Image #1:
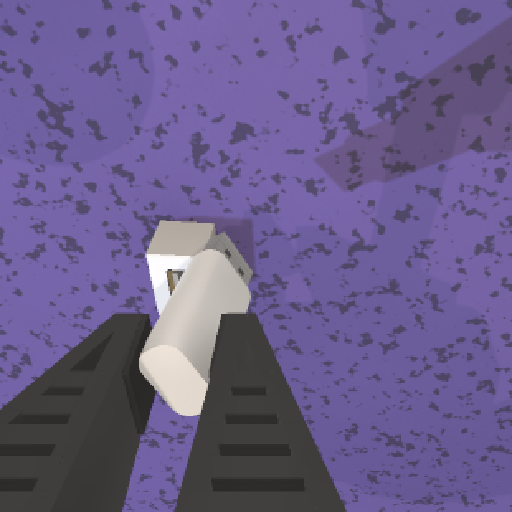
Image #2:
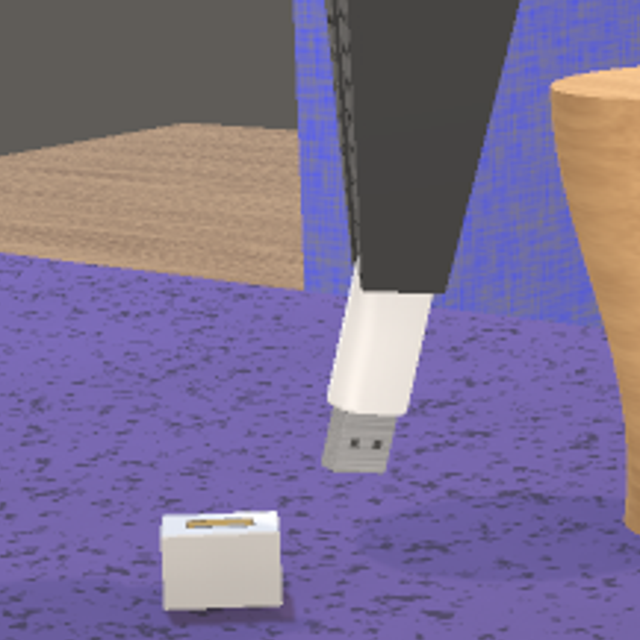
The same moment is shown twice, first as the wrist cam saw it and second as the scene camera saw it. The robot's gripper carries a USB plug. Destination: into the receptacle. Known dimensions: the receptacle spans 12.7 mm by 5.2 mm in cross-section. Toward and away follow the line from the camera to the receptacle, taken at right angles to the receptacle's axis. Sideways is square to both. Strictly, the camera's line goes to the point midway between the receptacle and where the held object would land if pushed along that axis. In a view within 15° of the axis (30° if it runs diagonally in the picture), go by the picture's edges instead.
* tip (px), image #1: [231, 255]
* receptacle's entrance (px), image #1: [179, 288]
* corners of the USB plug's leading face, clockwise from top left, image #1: [208, 239], [224, 230], [253, 271], [237, 279]
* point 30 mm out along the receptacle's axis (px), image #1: [150, 373]
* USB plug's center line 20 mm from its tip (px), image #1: [212, 298]
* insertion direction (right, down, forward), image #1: [0.05, -0.64, 0.76]
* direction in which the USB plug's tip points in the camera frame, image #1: [0.04, -0.44, 0.90]
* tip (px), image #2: [352, 469]
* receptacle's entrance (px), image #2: [219, 523]
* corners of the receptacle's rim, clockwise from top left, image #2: [187, 521], [252, 518], [252, 525], [187, 528]
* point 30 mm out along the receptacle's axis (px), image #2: [212, 373]
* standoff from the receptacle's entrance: 14.5 mm
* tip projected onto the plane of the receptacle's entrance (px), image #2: [355, 543]
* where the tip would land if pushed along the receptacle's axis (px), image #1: [241, 218]

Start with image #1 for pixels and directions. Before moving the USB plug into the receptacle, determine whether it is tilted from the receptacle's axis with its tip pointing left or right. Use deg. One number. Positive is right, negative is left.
+4

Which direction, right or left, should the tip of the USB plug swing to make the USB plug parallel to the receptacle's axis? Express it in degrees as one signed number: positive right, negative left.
-4

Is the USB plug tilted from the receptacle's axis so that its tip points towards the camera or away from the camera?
away

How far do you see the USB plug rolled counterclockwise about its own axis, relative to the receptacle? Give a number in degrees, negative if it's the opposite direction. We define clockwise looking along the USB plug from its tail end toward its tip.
+33

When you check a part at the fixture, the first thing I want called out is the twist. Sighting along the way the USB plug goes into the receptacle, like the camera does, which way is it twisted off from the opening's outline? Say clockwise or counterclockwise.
counterclockwise

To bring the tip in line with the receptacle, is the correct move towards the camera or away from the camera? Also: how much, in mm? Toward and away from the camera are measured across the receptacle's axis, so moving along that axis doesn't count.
29.9 mm away

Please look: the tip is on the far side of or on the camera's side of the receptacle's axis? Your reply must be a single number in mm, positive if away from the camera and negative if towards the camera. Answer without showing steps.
-29.9

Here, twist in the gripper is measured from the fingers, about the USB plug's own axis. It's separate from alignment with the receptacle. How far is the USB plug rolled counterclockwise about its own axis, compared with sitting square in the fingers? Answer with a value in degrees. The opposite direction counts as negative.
+30

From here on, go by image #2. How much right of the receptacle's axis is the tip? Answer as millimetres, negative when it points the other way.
+25.6

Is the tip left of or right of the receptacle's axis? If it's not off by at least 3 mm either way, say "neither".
right
